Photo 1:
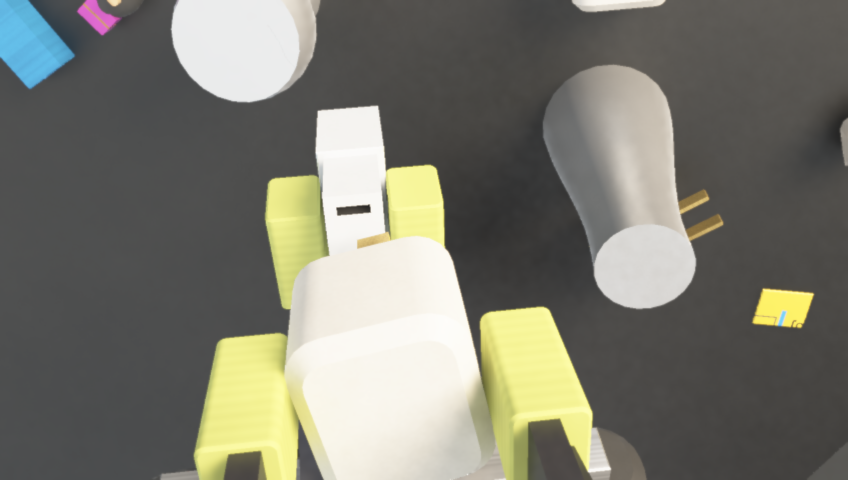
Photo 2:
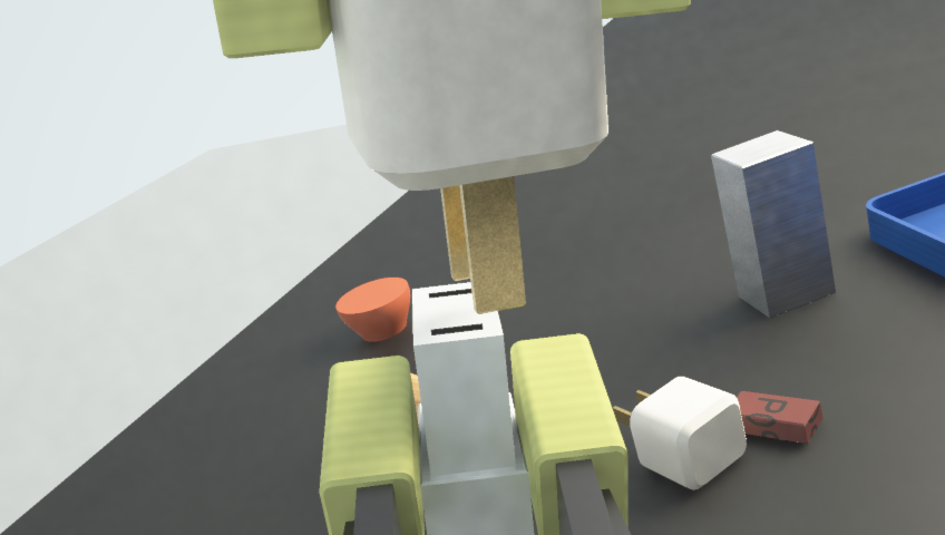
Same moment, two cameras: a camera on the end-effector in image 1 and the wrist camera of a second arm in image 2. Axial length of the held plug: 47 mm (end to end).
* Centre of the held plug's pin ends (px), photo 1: [381, 265]
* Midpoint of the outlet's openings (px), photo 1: [356, 238]
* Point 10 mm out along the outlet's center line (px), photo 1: [357, 263]
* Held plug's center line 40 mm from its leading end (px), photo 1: [392, 393]
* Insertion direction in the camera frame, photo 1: [-0.10, -0.47, 0.87]
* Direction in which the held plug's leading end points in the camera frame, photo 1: [-0.09, -0.47, 0.88]
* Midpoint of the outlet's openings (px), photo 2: [454, 310]
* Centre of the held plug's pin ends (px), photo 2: [487, 292]
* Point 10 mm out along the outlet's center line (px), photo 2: [446, 241]
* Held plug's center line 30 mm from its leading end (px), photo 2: [461, 58]
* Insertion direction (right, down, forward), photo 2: [0.10, 0.93, 0.35]
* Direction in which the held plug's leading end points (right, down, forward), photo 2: [0.11, 0.93, 0.34]
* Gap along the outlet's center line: 4 mm
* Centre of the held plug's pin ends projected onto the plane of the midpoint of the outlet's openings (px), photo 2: [489, 319]
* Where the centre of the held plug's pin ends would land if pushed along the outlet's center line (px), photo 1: [380, 255]
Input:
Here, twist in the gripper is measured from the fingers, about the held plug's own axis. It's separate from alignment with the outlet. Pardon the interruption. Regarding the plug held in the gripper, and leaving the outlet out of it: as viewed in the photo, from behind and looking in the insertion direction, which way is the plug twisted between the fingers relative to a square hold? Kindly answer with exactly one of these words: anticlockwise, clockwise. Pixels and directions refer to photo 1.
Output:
anticlockwise
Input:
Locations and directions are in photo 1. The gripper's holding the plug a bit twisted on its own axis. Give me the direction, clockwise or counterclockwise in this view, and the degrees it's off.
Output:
Counterclockwise, 10°
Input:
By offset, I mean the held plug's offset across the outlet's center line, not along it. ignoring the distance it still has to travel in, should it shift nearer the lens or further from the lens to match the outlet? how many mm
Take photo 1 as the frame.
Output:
nearer the lens, 4 mm
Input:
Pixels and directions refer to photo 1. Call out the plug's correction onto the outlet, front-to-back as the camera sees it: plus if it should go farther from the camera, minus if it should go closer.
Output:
-4 mm
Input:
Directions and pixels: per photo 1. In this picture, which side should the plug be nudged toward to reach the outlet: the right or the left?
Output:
It should be nudged toward the left.
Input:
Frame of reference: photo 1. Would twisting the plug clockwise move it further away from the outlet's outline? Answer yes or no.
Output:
No
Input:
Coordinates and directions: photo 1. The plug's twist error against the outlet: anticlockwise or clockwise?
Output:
The twist error is anticlockwise.
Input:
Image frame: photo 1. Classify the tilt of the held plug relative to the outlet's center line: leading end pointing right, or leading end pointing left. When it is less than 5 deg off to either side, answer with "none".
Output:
none
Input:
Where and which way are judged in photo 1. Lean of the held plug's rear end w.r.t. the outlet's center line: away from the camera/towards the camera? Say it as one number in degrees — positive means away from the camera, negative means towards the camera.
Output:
0
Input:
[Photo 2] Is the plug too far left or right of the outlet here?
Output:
right
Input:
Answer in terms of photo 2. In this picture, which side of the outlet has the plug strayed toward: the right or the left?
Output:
It has strayed toward the right.
